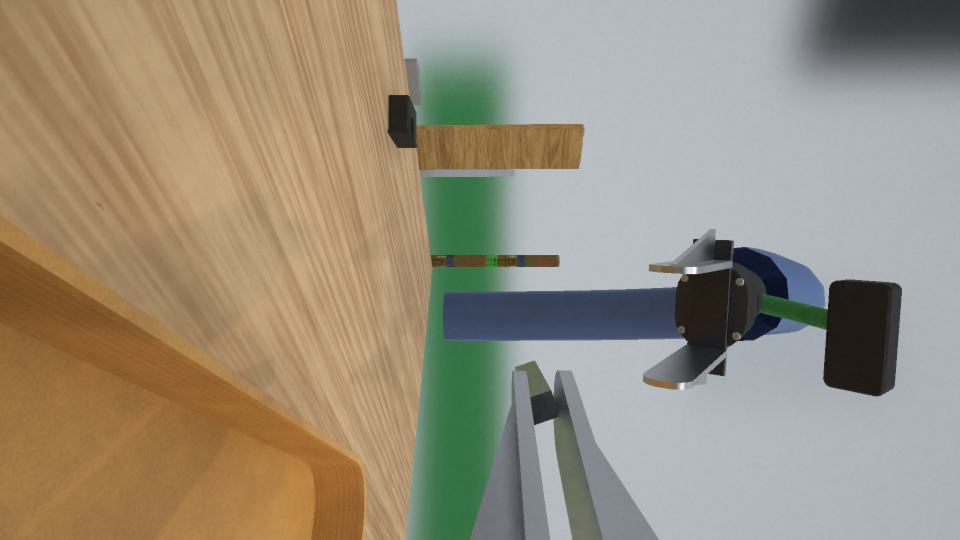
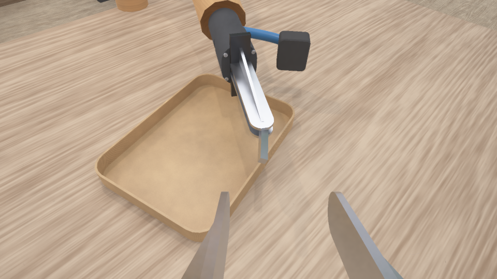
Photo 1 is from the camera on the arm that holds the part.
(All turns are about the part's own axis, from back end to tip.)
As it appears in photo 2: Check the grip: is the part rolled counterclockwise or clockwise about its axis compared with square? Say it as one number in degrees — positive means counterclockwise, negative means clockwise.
-19
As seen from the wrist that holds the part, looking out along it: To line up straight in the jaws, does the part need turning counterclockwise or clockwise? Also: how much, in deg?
Clockwise, 19°
